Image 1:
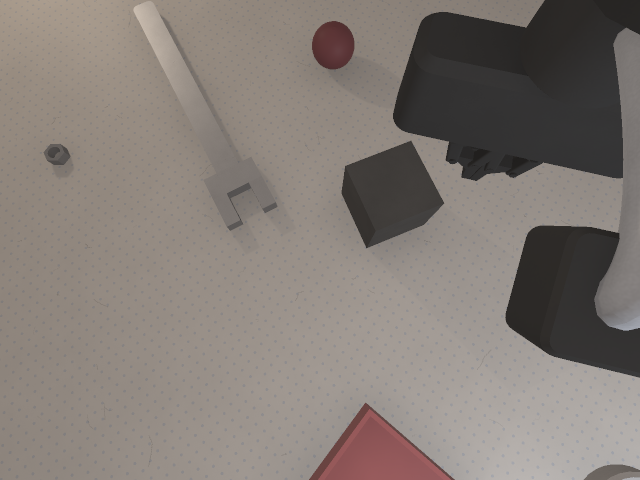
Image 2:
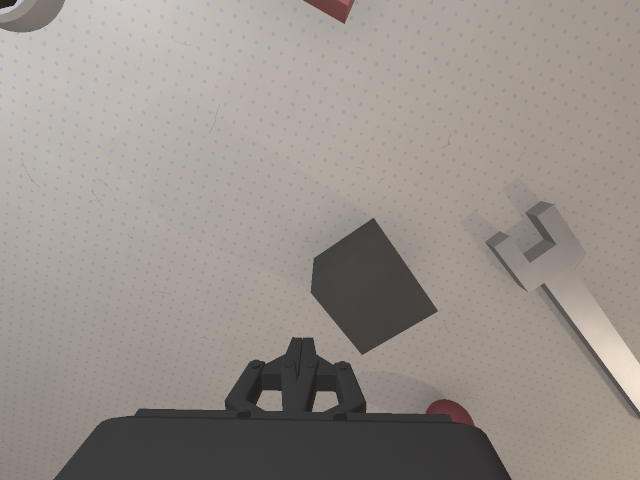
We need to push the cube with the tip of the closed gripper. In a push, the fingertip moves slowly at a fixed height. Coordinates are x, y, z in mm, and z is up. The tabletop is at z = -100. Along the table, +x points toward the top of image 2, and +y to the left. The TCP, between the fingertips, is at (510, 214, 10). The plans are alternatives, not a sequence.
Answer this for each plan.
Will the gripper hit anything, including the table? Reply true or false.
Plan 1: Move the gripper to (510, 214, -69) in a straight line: true
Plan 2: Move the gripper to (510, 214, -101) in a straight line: true
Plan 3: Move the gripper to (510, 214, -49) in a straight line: true
